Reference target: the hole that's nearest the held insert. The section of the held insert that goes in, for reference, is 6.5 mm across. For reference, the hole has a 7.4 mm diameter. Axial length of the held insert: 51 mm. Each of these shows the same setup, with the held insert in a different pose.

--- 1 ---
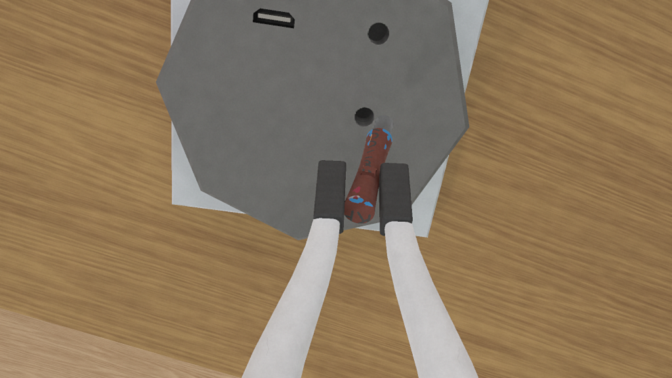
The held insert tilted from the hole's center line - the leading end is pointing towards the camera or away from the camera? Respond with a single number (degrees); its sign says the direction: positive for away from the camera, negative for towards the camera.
-8
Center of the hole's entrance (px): x=364, y=117
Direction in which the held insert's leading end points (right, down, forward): [0.22, -0.57, 0.80]

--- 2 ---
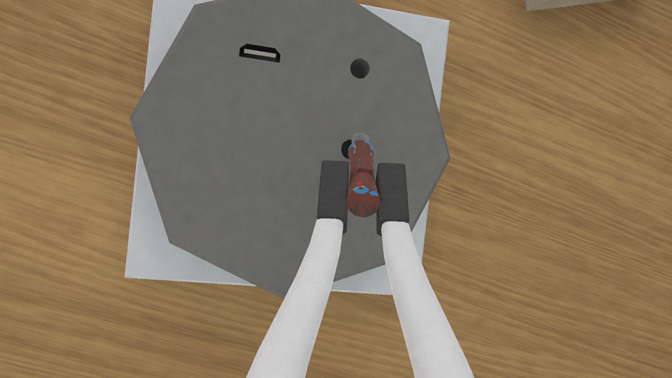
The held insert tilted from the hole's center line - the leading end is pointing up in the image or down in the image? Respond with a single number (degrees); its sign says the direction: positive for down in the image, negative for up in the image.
-22
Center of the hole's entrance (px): x=350, y=149
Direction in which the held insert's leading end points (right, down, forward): [0.03, -0.41, 0.91]

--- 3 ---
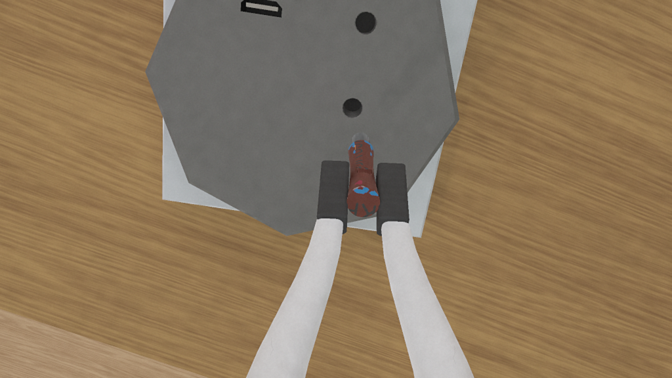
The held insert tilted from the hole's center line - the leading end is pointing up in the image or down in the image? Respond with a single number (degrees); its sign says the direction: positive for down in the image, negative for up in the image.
-3
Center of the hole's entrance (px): x=352, y=108
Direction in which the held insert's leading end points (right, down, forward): [0.03, -0.41, 0.91]

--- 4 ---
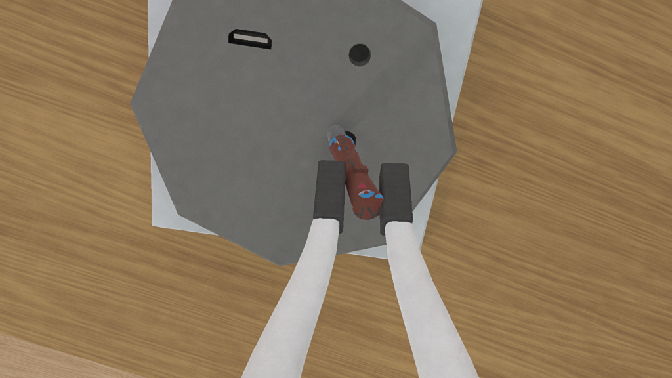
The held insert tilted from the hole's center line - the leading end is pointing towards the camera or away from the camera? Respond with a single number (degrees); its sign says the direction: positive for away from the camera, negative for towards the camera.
-5
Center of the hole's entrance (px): x=346, y=141
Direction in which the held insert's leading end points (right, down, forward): [-0.17, -0.47, 0.86]
